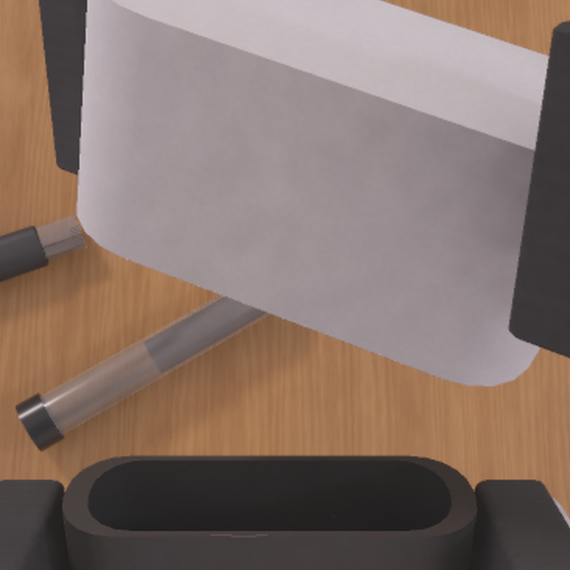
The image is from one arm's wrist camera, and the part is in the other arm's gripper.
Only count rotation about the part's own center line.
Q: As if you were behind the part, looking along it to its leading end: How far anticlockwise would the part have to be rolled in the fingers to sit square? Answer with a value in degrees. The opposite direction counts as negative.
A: -27
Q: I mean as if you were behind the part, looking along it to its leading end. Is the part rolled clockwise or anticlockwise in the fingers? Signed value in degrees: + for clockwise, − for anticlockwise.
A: -27
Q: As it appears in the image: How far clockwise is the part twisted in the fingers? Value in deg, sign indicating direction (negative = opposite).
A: -27
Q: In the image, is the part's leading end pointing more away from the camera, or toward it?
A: away
